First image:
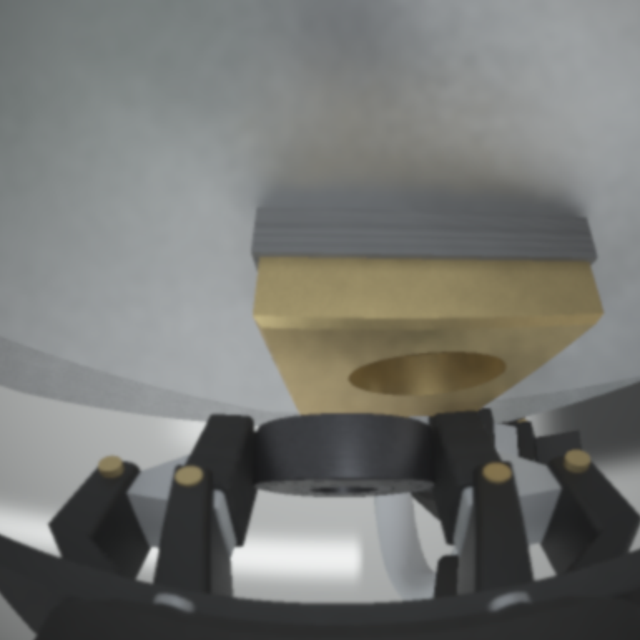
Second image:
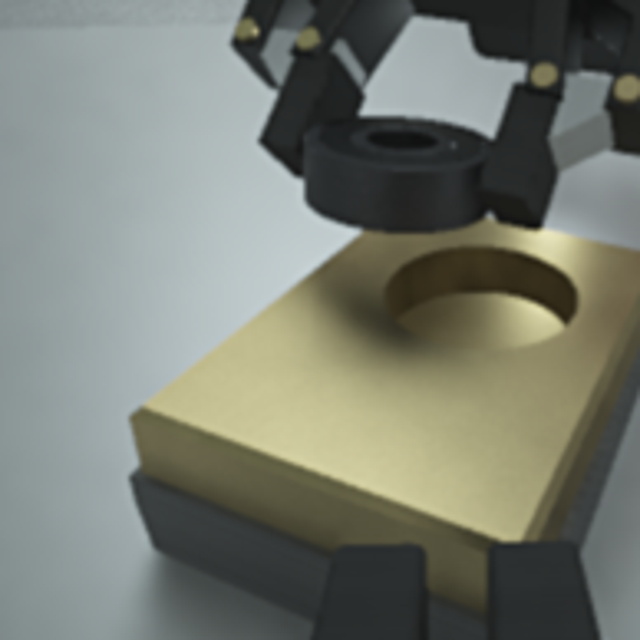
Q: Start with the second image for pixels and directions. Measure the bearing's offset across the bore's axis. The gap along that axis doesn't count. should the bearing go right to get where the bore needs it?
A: yes

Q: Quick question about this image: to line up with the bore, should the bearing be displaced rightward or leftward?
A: It should be displaced rightward.

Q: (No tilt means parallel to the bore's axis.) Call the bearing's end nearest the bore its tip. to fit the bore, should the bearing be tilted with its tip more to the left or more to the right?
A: right

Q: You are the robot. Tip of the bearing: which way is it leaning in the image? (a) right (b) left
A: b

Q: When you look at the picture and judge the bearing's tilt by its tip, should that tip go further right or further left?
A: The tip should go further right.

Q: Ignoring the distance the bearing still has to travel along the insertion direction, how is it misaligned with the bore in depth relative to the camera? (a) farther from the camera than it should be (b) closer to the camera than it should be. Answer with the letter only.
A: a

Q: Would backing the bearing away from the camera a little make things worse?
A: Yes

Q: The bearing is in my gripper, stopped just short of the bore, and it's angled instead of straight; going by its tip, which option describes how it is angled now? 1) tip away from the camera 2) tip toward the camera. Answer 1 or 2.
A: 2

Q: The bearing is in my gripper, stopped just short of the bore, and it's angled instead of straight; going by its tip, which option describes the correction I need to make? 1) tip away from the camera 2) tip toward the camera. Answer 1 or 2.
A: 1

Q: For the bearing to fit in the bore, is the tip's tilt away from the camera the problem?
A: No
